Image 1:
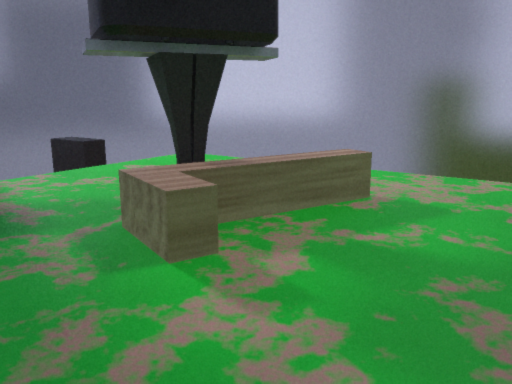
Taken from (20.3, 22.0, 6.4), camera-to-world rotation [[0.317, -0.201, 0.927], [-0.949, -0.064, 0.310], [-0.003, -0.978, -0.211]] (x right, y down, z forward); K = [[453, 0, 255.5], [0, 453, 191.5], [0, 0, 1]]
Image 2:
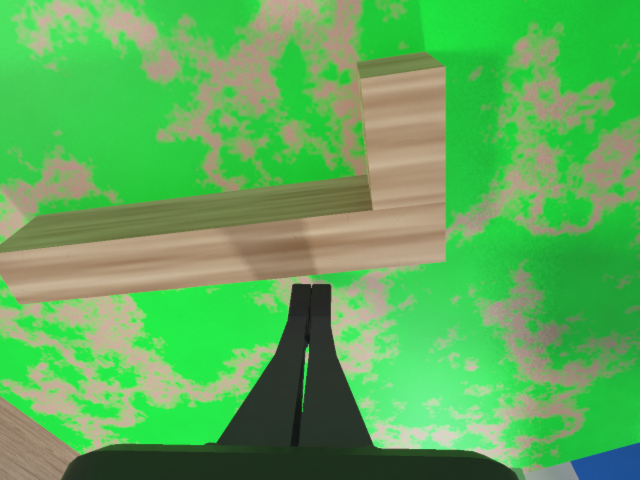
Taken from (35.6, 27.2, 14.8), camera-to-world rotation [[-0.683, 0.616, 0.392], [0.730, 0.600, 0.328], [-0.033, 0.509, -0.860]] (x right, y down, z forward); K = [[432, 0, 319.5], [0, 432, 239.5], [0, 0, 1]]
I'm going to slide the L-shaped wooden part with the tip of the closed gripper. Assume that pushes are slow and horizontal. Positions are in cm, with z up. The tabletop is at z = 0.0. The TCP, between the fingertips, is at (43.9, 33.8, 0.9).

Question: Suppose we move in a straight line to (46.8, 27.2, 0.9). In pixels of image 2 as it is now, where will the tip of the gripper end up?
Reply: (130, 235)

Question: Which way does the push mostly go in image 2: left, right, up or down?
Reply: left

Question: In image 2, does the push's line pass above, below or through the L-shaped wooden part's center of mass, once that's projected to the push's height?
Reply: Below it

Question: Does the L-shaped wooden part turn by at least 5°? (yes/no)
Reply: yes

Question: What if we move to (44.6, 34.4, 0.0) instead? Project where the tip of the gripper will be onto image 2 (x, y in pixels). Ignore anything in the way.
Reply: (309, 295)

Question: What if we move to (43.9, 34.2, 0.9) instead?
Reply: (318, 294)

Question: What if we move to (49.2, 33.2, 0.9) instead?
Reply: (221, 350)
